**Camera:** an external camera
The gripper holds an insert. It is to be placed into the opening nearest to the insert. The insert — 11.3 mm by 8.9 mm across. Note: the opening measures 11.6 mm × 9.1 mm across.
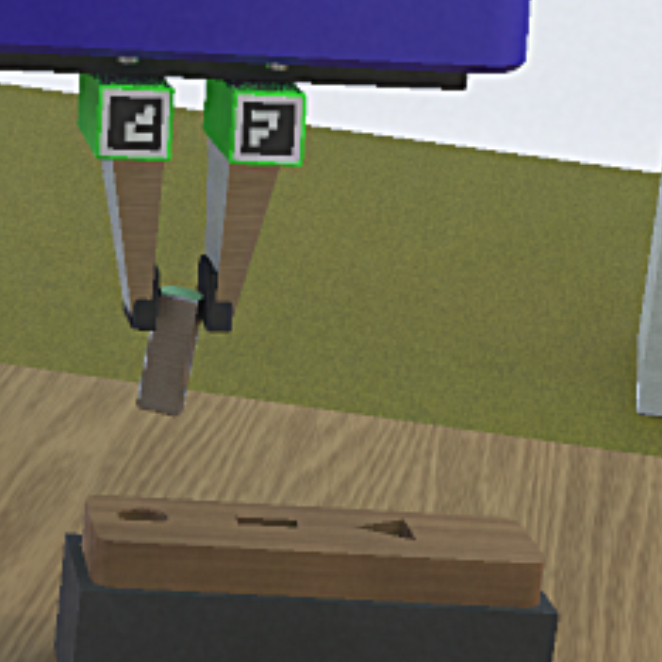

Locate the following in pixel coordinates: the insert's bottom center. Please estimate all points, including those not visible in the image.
(158, 409)
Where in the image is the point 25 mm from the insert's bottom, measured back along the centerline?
(178, 310)
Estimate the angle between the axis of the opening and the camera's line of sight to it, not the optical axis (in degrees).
72°
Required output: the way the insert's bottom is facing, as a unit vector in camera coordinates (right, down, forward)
[-0.20, 0.95, 0.25]
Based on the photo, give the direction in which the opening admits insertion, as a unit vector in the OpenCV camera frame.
[-0.12, 0.97, 0.21]
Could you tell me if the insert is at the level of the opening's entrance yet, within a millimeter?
No
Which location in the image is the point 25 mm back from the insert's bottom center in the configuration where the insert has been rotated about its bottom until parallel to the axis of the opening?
(169, 307)
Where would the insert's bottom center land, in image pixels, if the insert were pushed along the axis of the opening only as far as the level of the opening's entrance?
(148, 505)
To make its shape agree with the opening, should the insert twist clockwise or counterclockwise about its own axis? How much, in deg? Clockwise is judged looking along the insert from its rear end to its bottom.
Hard to tell from this view: somewhere between 15° counterclockwise and 43° counterclockwise. A closer look or another angle would help.
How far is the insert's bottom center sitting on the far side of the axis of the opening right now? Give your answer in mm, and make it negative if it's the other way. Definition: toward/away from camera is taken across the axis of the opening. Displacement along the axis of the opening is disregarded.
7.8
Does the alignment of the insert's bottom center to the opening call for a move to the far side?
No
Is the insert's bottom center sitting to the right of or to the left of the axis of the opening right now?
Right
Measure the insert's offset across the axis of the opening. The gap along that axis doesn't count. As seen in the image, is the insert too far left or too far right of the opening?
Too far right
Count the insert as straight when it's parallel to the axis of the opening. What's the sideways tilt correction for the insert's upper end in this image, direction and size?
Left, 5°
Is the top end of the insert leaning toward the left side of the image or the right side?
Right side
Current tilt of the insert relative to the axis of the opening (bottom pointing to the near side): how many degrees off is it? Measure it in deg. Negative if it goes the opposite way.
-3
